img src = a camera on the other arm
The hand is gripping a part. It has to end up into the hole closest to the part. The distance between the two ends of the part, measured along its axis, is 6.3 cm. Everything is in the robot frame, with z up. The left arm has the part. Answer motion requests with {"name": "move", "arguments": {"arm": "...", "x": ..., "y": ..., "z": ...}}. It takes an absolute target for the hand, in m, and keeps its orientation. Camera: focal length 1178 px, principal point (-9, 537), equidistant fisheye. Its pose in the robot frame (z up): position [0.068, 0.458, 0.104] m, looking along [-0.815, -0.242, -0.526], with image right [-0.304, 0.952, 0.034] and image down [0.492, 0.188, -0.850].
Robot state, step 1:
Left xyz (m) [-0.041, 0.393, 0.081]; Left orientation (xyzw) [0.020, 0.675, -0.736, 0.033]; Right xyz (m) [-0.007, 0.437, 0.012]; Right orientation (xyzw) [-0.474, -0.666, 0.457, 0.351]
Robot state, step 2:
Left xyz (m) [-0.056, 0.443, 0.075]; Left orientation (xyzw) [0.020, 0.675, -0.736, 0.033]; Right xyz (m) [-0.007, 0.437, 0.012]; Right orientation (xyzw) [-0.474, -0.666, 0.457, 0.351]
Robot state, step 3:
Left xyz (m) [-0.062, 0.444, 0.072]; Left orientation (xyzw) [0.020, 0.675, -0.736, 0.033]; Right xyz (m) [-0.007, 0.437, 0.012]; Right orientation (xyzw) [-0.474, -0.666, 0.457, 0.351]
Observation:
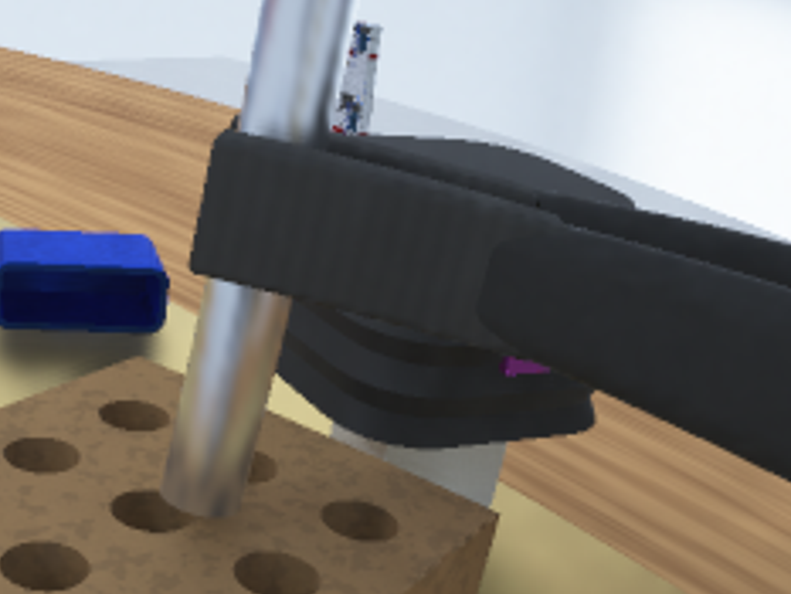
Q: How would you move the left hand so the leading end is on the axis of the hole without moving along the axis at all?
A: {"name": "move", "arguments": {"arm": "left", "x": -0.062, "y": 0.438, "z": 0.072}}
